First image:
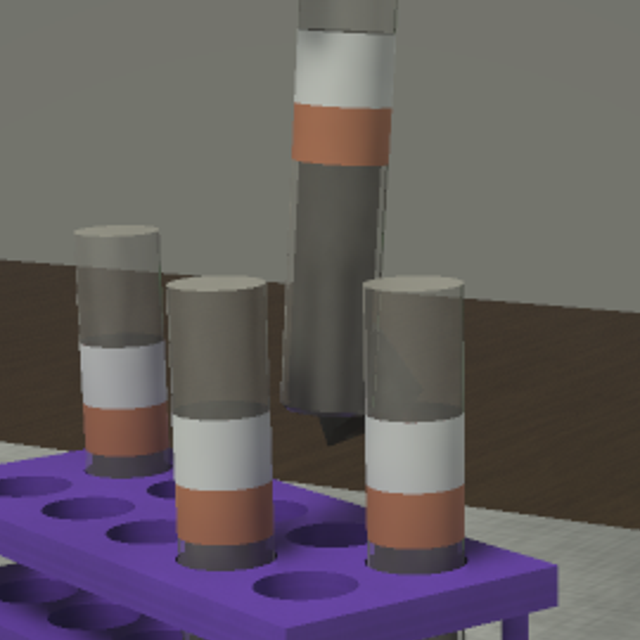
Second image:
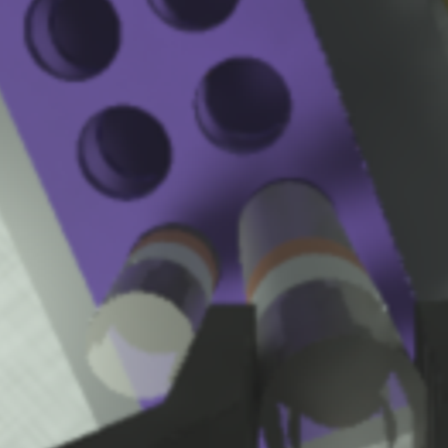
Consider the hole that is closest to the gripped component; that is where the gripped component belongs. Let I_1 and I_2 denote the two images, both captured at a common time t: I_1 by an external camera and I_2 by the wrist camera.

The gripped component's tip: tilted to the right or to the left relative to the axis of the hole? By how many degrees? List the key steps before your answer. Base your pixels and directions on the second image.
Tip at (288, 230)
50 mm back along its center line: (312, 308)
If it were straight, that would be at (283, 309)
The difference has a component of 28.9 px to the right
At about 7.41 px/mm, that's 28.9 / 7.41 = 3.9 mm
Its back end leans asin(3.9 / 50) = 4° that way, so its tip points to the left
Answer: left, 4°
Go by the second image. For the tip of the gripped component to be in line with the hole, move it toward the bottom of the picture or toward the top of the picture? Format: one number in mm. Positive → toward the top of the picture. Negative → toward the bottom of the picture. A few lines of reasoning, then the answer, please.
Tip at (288, 230), hole at (289, 224)
Gap along the axis ≈ 23.2 mm
Pushed straight in, it lands at (290, 204)
Its miss has a component of 19.9 px toward the top of the picture
Scale that way ≈ 5.06 px/mm
Offset = 19.9 / 5.06 = 3.9 mm
Answer: -3.9
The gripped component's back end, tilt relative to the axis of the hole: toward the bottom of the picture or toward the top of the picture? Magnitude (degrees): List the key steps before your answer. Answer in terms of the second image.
Tip at (288, 230)
50 mm back along its center line: (312, 308)
If it were straight, that would be at (283, 309)
The difference has a component of 1.2 px toward the top of the picture
At about 7.12 px/mm, that's 1.2 / 7.12 = 0.2 mm
Its back end leans asin(0.2 / 50) = 0° that way
Answer: 0°
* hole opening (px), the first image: (335, 534)
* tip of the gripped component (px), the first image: (327, 409)
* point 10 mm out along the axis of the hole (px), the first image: (334, 482)
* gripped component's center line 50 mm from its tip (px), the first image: (341, 134)
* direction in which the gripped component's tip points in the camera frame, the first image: [-0.05, 0.95, 0.30]
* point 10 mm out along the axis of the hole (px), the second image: (289, 235)
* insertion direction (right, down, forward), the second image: [0.04, -0.28, 0.96]
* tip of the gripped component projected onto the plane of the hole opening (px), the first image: (329, 529)
